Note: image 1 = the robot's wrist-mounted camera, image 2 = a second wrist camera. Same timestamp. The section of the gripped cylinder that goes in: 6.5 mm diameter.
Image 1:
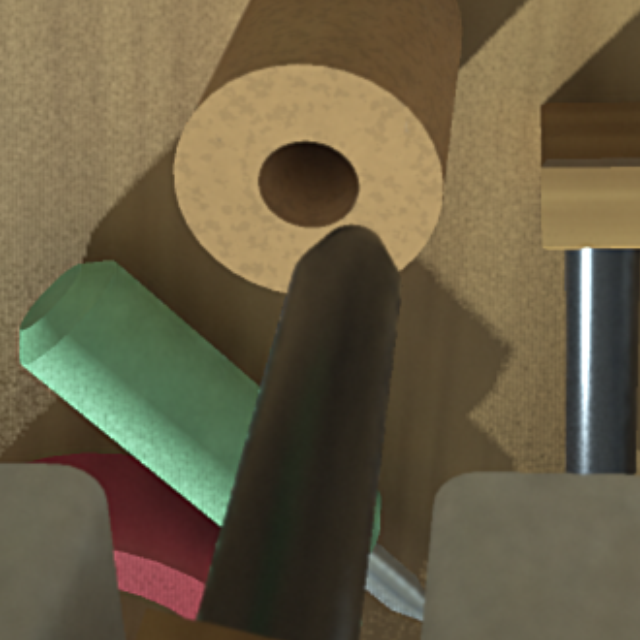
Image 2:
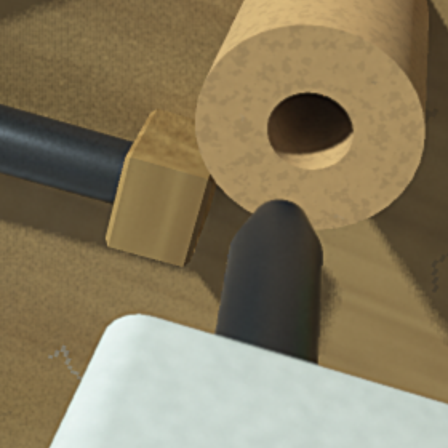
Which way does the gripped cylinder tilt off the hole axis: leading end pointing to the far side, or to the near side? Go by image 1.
far side

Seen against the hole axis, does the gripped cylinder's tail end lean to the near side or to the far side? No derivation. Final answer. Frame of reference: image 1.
near side

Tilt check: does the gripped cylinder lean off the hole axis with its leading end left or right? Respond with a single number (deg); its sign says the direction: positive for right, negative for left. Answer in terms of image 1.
0

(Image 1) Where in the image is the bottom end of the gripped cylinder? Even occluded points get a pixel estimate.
x=352, y=253

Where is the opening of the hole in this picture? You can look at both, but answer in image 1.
x=308, y=185

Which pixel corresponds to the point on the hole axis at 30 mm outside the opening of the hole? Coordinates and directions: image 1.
x=202, y=536

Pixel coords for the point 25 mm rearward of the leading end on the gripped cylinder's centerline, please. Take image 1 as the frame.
x=294, y=545

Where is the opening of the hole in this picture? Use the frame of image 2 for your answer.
x=310, y=131

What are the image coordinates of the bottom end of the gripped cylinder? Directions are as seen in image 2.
x=279, y=222

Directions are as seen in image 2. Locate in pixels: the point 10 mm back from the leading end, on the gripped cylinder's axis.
x=270, y=313

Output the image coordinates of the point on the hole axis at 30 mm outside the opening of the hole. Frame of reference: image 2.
x=245, y=394

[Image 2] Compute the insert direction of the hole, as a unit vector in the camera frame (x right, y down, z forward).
[0.00, -0.40, 0.92]

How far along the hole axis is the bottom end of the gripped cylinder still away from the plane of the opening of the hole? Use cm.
0.75 cm

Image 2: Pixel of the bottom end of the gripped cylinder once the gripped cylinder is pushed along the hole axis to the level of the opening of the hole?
x=292, y=171

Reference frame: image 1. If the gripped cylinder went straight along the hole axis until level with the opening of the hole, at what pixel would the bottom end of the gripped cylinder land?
x=367, y=188
